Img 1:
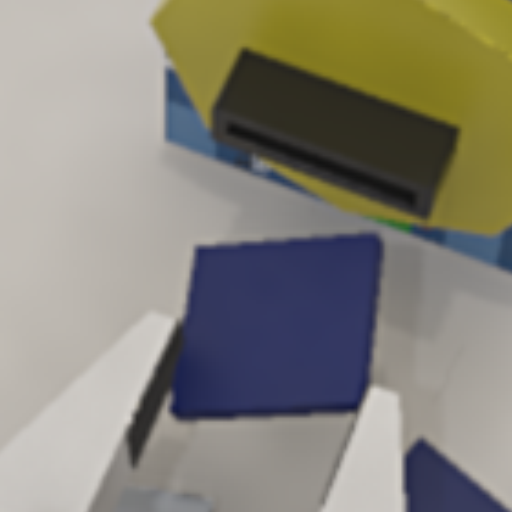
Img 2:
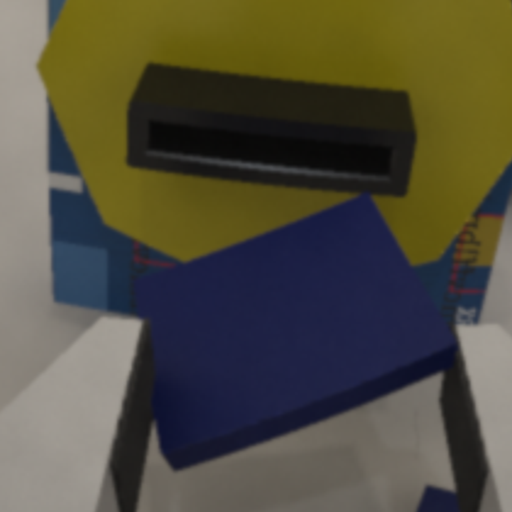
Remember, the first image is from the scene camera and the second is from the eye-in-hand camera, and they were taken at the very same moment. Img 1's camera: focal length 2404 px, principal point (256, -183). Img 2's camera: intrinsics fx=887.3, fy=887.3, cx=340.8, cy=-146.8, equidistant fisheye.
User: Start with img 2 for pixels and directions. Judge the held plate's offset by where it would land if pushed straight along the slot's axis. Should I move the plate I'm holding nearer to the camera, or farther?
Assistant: I should move it nearer.
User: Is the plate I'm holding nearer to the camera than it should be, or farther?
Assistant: It's farther than it should be.
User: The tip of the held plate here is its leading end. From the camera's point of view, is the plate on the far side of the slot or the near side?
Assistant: The far side
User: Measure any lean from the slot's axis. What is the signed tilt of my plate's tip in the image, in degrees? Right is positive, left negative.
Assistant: -15°
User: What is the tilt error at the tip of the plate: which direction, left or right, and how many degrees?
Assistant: Left, 15°
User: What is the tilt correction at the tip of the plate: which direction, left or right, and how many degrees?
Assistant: Right, 15°
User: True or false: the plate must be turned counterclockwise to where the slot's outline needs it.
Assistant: False
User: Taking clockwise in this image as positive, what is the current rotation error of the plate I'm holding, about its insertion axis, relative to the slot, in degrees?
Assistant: -23°
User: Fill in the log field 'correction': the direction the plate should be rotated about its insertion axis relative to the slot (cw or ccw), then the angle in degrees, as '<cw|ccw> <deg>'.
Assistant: cw 23
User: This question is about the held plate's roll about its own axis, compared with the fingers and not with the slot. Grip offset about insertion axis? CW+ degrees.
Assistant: -18°
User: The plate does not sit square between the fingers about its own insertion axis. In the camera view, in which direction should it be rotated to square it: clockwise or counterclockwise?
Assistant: Clockwise
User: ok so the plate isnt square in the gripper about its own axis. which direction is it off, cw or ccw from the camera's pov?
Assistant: ccw
